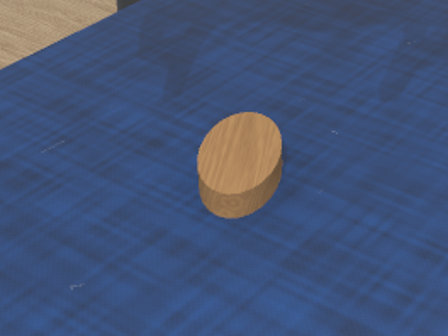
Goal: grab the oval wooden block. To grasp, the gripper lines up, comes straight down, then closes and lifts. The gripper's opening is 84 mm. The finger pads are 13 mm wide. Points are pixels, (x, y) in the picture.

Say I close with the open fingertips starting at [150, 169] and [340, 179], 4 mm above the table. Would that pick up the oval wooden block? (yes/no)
yes
